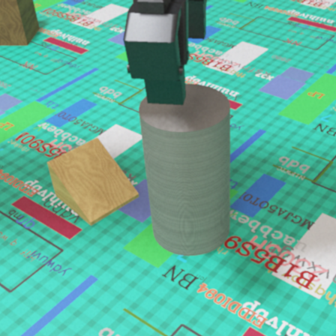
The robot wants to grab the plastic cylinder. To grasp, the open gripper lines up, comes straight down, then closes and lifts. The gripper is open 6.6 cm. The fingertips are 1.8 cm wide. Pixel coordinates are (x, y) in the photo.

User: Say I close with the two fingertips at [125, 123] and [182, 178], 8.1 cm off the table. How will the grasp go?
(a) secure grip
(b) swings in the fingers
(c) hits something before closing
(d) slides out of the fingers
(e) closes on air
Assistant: d
